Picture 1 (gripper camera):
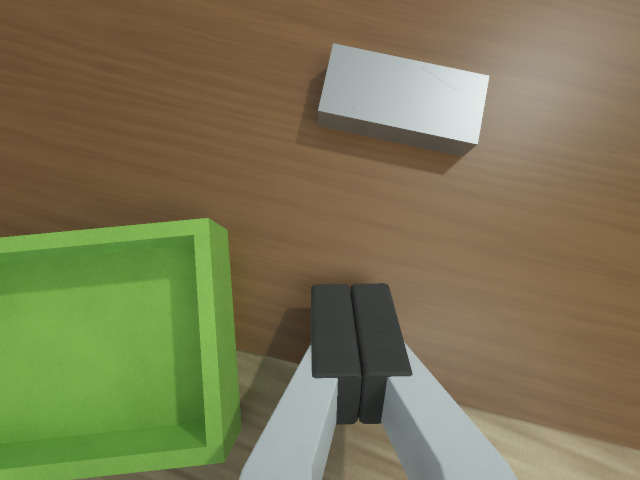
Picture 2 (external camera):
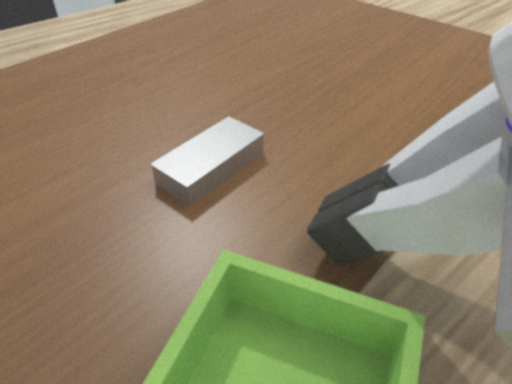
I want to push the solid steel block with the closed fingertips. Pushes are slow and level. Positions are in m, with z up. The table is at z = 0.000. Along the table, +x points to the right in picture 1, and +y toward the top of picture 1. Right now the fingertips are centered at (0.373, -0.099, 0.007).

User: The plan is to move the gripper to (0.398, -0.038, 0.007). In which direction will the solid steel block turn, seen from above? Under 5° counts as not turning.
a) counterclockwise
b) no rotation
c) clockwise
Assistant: a

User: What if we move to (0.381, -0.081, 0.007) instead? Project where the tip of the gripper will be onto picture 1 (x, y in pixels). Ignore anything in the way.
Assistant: (376, 245)

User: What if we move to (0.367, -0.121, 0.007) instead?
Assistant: (329, 385)

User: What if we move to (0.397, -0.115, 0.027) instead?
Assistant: (461, 380)

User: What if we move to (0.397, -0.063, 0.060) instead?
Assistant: (524, 102)
